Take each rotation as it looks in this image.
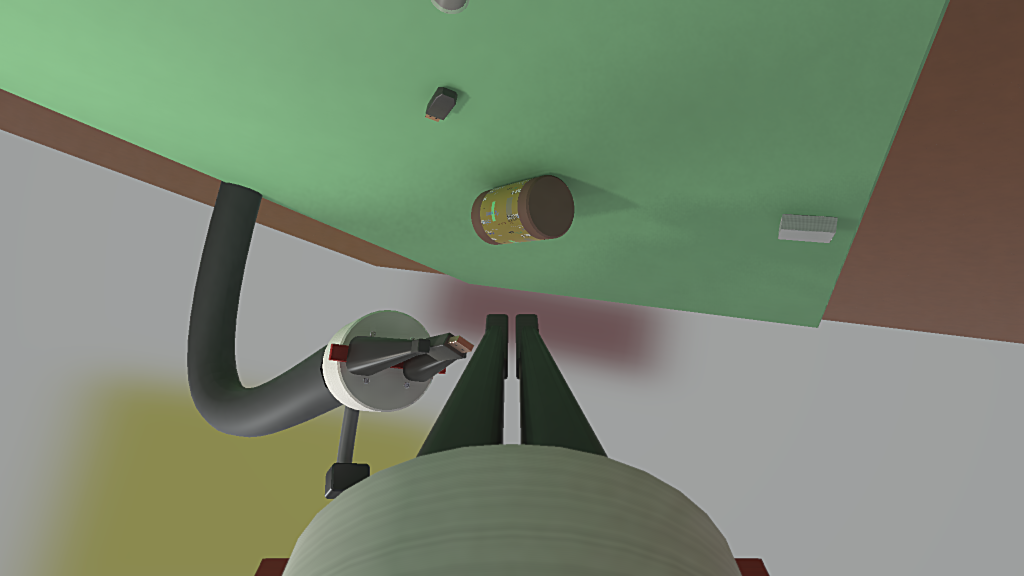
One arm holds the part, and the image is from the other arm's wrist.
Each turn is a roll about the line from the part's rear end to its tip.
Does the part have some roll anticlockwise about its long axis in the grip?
No
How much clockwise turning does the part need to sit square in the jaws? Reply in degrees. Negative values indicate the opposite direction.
-23.1
